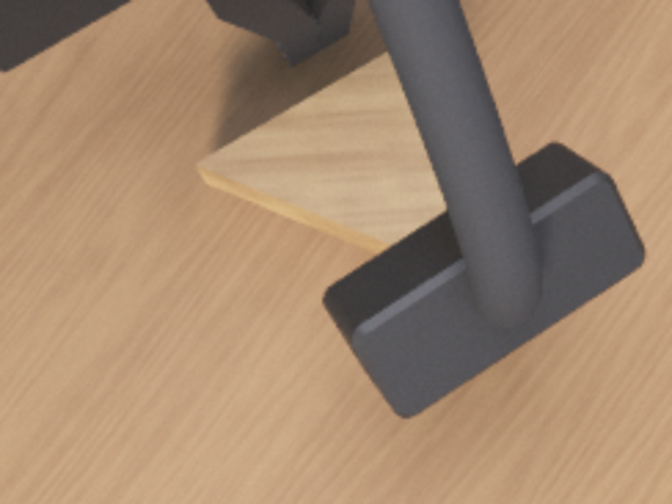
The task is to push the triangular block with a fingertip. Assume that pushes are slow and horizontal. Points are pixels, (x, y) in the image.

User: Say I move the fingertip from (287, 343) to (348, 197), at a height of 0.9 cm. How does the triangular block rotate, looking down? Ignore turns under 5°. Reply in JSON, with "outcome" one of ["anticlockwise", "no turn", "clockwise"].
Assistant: {"outcome": "no turn"}
